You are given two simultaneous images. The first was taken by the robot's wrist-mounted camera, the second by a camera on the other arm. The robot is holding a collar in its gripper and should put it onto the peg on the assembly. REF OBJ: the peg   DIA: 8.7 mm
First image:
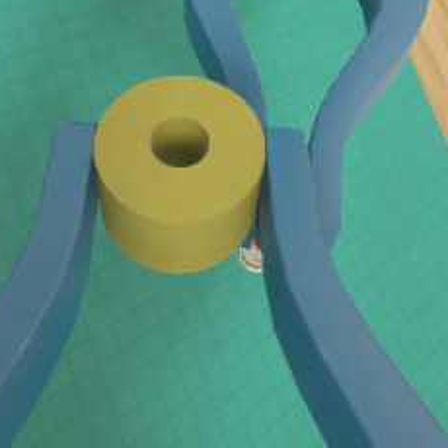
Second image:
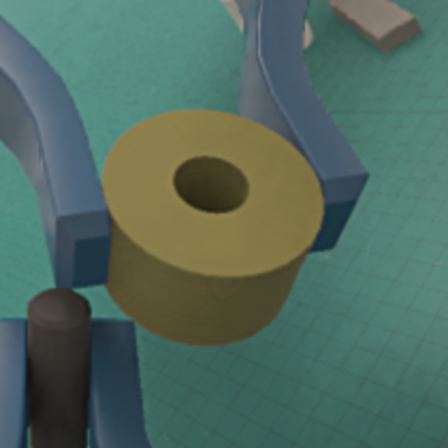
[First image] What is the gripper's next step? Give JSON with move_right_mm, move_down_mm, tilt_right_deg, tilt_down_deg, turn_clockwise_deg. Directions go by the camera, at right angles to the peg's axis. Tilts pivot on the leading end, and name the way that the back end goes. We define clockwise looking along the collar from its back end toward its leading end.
{"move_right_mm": 18.5, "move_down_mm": -0.2, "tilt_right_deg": -4, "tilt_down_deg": 20, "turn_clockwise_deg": 0}
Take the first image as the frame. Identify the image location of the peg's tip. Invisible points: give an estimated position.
[285, 199]
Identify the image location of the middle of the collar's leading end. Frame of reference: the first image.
[178, 196]
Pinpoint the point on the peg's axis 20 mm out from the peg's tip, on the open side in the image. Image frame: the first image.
[298, 175]
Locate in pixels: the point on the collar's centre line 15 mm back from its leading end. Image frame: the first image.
[179, 144]
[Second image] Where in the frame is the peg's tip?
[59, 303]
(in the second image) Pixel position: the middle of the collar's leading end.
[192, 259]
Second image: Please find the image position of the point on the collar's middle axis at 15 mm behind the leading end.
[210, 187]
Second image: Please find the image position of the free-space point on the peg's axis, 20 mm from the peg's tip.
[59, 171]
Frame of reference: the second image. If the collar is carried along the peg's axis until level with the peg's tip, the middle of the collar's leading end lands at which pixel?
[189, 287]
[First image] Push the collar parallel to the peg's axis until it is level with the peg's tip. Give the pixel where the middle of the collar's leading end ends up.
[179, 200]
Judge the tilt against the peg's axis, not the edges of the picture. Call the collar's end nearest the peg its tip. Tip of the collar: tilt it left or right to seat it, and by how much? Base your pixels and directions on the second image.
Right by 3°
